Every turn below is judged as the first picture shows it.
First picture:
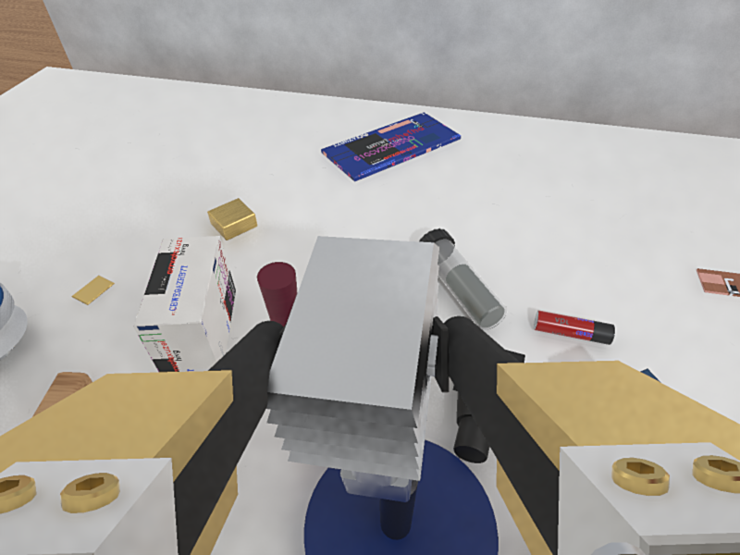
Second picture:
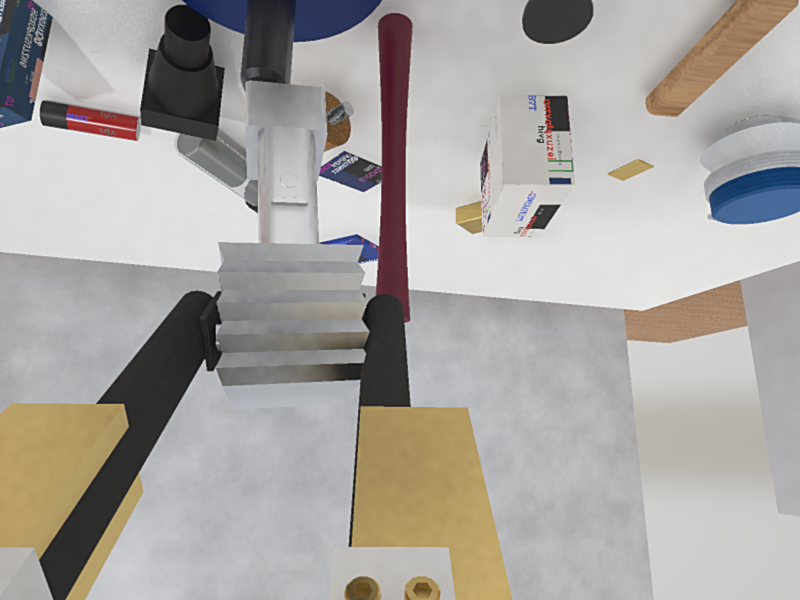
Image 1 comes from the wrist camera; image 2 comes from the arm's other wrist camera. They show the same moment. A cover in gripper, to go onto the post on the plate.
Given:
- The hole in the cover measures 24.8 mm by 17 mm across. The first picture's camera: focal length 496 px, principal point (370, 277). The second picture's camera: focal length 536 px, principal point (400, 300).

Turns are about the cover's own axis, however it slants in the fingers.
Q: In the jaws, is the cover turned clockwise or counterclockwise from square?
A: Clockwise

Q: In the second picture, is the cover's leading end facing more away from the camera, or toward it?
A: Away
